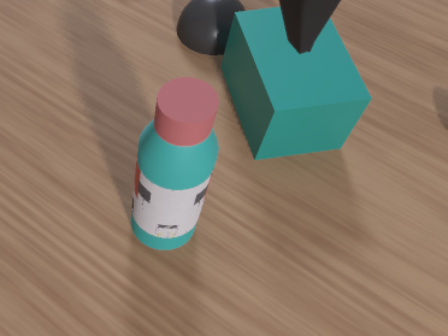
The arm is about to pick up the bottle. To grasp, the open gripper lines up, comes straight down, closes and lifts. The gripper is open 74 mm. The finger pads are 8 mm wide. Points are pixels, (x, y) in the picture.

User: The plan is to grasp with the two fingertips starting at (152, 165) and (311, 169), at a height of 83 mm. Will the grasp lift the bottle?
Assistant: No
